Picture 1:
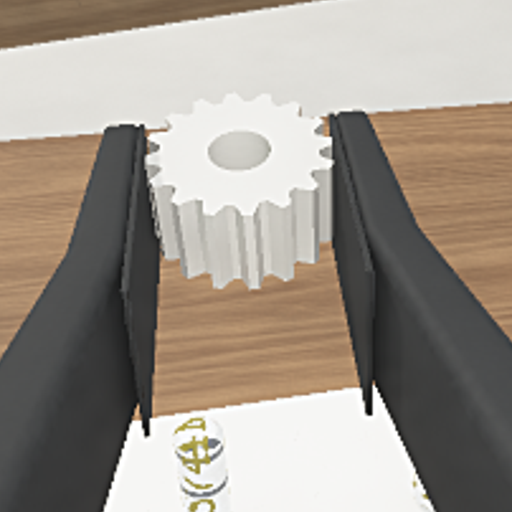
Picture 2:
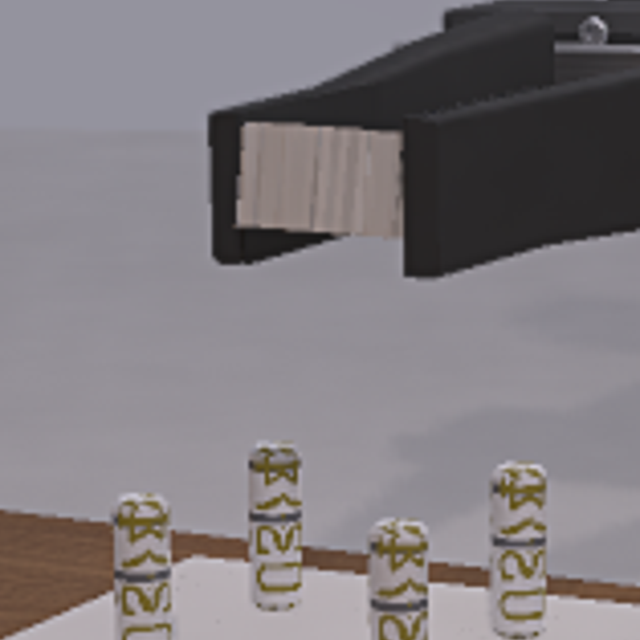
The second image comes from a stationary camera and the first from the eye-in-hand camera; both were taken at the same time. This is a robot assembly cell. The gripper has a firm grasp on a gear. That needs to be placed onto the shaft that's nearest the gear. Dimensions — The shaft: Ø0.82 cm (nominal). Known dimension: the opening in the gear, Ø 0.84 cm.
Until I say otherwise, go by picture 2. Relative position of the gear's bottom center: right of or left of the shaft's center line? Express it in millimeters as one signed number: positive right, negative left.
-9.3
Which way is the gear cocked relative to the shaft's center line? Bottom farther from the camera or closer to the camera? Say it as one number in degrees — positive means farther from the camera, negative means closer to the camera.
-8
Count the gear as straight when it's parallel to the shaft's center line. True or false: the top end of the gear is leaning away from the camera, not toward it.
True
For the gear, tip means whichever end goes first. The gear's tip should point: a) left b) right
b
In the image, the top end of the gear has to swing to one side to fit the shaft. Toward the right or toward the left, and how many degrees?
Toward the left, 6°
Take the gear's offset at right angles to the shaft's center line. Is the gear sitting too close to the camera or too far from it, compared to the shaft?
Too far
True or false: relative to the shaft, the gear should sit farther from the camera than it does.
False
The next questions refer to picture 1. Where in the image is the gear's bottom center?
[245, 223]
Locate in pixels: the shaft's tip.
[197, 430]
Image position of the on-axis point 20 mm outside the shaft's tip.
[186, 338]
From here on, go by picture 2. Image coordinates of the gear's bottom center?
[328, 232]
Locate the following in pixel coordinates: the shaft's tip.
[398, 523]
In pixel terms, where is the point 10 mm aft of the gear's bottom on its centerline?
[335, 158]
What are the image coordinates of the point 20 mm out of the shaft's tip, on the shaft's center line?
[398, 380]
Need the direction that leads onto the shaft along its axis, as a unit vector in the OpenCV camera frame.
[0.02, 0.97, 0.26]
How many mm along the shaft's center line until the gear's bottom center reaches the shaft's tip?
39.6 mm
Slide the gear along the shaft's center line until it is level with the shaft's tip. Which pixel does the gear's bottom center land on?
[331, 517]
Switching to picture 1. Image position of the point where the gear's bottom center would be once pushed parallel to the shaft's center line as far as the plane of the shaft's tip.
[259, 420]
